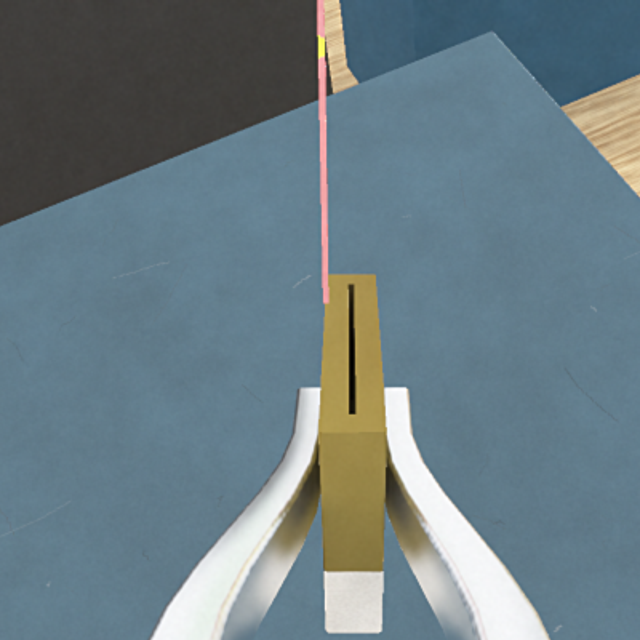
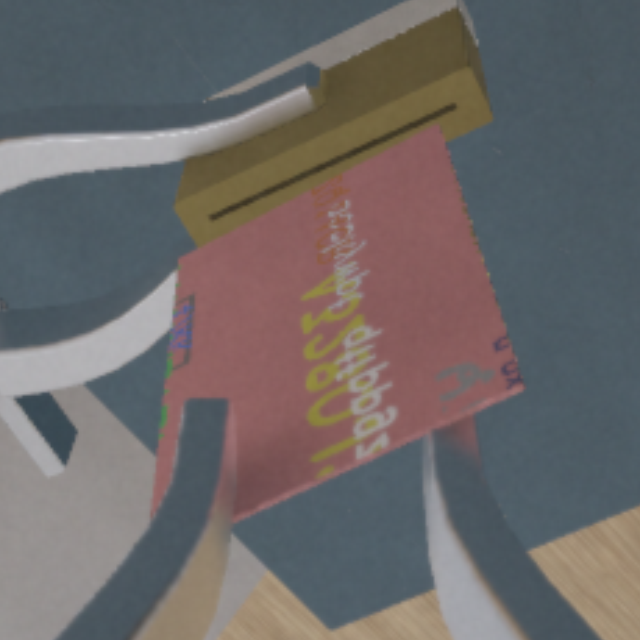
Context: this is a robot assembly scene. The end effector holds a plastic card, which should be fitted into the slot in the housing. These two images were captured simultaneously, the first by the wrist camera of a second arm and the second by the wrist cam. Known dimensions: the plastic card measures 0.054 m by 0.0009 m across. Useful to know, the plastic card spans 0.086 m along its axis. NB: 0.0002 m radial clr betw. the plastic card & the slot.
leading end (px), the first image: x=325, y=249
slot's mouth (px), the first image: x=351, y=339
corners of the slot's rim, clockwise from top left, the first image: x=348, y=285, x=354, y=285, x=356, y=411, x=348, y=411
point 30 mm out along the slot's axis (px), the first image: x=350, y=203
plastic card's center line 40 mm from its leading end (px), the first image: x=321, y=22
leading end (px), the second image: x=305, y=194
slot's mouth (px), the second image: x=328, y=163
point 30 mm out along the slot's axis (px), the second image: x=325, y=234
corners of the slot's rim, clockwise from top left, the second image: x=211, y=214, x=450, y=104, x=453, y=110, x=215, y=219
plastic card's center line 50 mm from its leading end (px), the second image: x=316, y=333
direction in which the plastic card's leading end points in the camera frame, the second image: [-0.02, -0.54, 0.84]
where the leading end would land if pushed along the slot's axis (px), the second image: x=309, y=146
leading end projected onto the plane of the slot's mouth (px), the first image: x=328, y=343
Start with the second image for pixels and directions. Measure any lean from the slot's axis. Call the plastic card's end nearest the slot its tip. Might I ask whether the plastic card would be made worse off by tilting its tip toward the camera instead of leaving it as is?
No
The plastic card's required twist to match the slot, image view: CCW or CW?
CW
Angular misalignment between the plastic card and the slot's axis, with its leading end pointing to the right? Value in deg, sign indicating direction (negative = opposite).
-4
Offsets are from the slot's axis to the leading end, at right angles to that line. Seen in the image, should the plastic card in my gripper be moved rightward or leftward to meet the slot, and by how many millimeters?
Rightward, 4.0 mm
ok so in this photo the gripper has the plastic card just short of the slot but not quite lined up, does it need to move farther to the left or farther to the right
farther to the right
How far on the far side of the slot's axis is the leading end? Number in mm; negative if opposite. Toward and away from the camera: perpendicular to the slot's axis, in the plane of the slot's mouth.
-3.4
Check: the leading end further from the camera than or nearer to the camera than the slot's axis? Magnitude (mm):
nearer, 3.4 mm
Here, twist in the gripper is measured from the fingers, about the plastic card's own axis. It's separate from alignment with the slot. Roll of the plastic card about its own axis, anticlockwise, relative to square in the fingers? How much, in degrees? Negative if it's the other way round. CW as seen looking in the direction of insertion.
28
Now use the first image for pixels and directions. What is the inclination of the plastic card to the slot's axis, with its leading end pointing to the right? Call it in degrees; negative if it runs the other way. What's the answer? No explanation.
0
